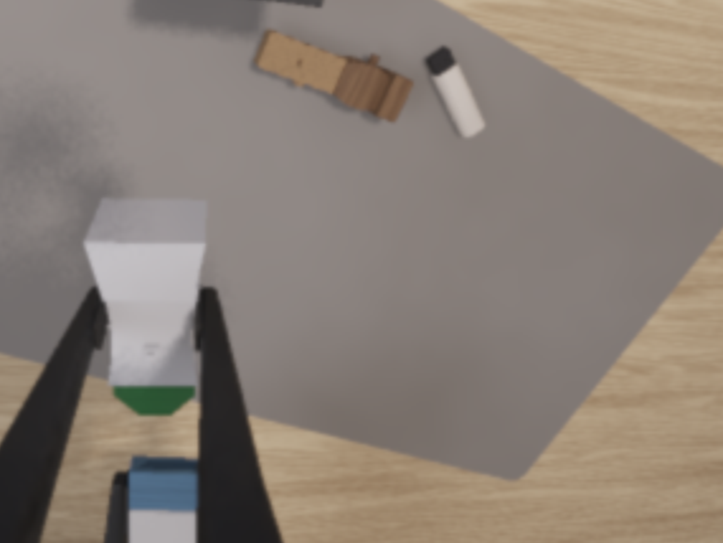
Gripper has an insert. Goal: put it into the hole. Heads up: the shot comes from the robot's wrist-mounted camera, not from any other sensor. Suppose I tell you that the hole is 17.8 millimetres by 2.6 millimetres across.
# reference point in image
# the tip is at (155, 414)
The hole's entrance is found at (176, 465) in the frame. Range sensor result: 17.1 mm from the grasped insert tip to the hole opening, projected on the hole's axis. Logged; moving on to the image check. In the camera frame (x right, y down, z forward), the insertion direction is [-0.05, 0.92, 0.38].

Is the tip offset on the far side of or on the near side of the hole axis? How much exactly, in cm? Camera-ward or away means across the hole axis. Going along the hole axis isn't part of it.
0.31 cm to the near side

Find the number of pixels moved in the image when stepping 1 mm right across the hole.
4.4

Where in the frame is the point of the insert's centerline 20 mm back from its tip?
(153, 335)

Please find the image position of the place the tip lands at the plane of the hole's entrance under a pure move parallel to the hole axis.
(154, 476)

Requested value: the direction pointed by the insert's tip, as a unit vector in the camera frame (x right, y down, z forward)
[-0.02, 0.92, 0.40]

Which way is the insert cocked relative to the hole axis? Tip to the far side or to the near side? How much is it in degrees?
1° to the far side

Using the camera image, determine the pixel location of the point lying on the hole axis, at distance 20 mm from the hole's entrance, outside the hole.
(177, 393)
